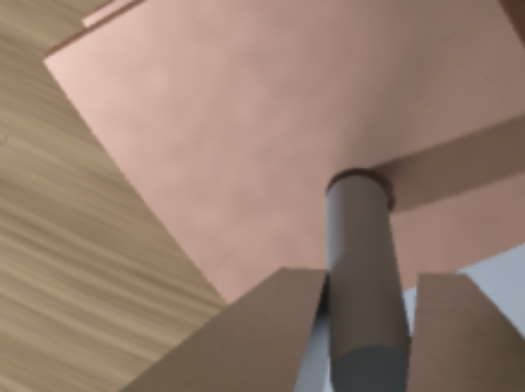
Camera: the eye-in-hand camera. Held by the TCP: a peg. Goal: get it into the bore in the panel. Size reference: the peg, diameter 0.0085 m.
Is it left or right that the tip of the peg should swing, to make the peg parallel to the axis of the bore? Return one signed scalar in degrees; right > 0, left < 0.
+7
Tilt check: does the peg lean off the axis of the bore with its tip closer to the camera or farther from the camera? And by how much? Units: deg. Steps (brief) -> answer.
If it were straight, the peg would be seen about 36° from end-on
It's seen about 26° from end-on
Its back end leans 36 - 26 = 10° closer to the camera, so its tip points farther from the camera
Answer: 10° farther
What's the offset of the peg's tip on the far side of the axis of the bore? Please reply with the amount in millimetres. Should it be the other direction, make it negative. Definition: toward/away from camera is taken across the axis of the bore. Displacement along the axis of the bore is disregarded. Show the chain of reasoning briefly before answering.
Tip at (356, 203), bore at (361, 196)
Gap along the axis ≈ 1.1 mm
Pushed straight in, it lands at (357, 198)
Its miss has a component of 2.8 px farther from the camera
Scale that way ≈ 5.65 px/mm
Offset = 2.8 / 5.65 = 0.5 mm
Answer: +0.5
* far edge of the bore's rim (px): (356, 220)
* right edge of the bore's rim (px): (391, 202)
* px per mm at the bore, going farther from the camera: 5.7
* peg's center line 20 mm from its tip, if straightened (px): (336, 296)
